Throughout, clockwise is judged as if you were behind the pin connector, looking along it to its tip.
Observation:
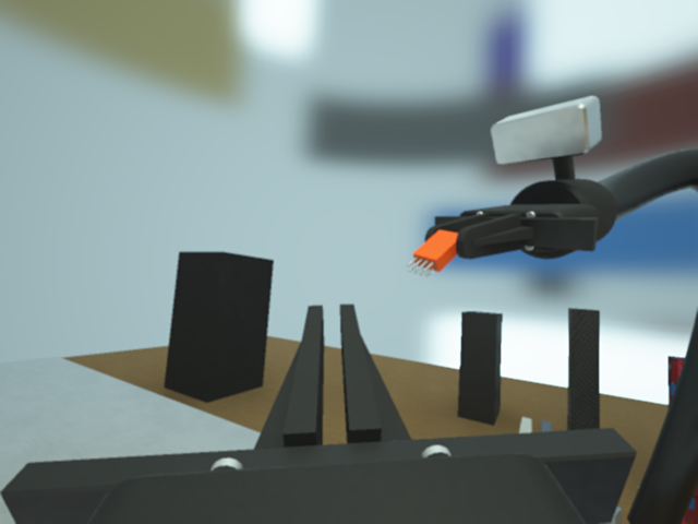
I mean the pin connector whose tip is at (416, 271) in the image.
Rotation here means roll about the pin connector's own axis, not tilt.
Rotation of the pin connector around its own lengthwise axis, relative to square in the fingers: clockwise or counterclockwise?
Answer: counterclockwise
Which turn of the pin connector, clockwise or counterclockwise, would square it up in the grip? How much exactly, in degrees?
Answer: 7 degrees clockwise
